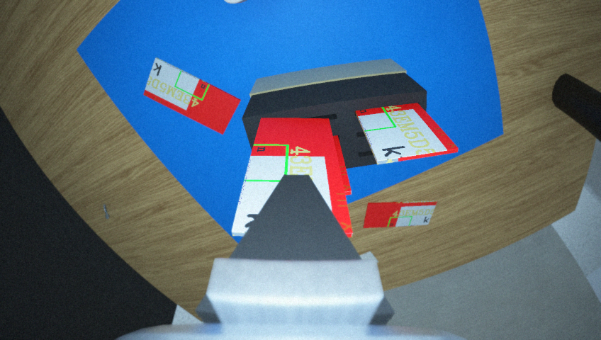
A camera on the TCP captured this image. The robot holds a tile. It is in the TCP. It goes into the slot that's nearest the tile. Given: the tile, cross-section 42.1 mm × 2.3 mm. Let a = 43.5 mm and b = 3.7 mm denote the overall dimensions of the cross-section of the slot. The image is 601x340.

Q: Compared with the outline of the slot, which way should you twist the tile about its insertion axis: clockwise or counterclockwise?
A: Twist it counterclockwise.

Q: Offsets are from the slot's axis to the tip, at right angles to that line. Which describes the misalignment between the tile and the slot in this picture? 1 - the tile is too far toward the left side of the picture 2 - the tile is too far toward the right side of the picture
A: 1

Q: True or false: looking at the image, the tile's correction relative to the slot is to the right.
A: True

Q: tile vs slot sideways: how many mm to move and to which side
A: 4.7 mm, right

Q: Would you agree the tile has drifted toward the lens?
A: Yes

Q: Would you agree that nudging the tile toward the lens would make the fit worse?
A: Yes
